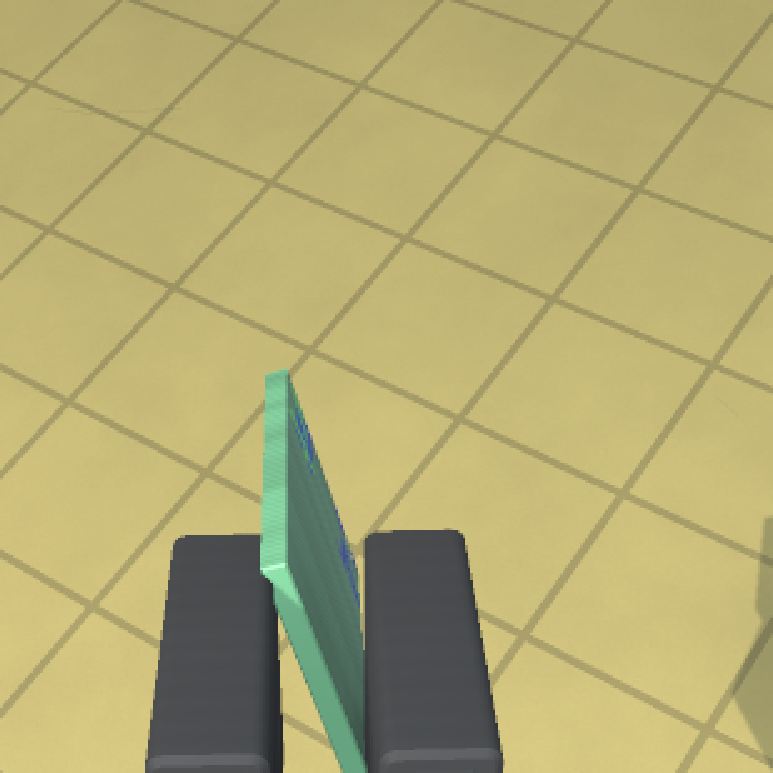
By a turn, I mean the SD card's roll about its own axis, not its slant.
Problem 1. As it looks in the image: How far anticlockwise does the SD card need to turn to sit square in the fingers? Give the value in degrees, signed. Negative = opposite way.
-16
